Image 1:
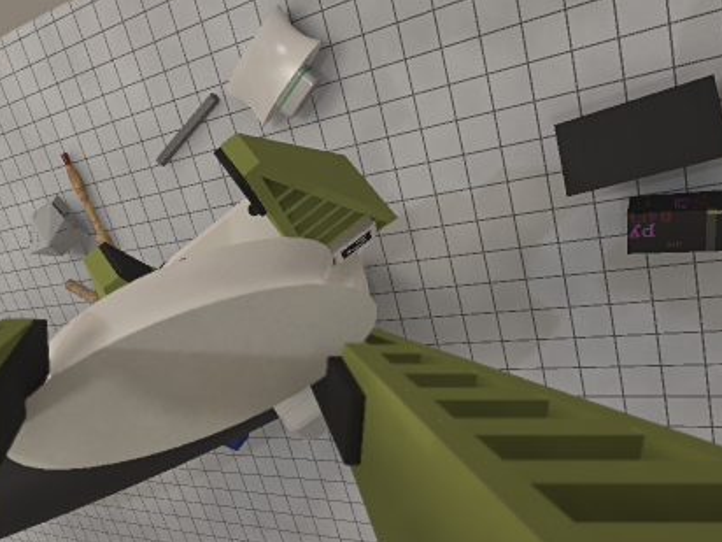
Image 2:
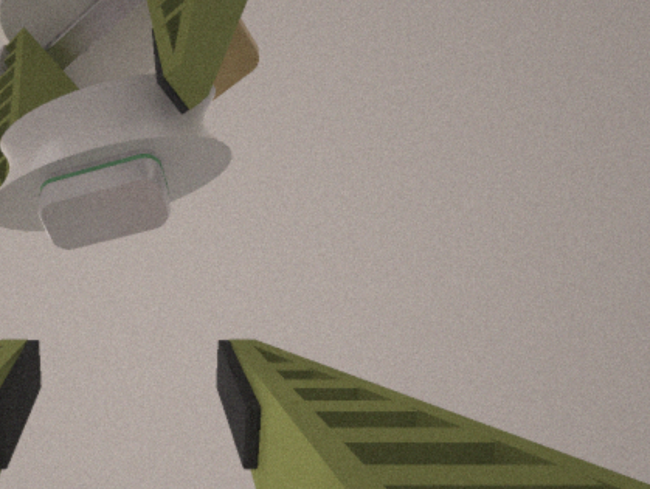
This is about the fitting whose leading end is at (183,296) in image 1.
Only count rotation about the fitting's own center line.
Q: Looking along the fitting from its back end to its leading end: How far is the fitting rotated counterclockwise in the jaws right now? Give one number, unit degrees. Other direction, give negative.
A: +23
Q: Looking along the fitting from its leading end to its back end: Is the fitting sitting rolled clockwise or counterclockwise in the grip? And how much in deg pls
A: 23° clockwise
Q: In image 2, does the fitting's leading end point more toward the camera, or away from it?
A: toward
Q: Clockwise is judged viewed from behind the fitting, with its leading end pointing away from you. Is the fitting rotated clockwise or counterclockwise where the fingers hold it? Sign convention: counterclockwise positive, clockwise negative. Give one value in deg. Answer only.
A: +23
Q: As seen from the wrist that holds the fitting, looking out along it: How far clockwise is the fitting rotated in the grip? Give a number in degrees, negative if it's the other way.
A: -23
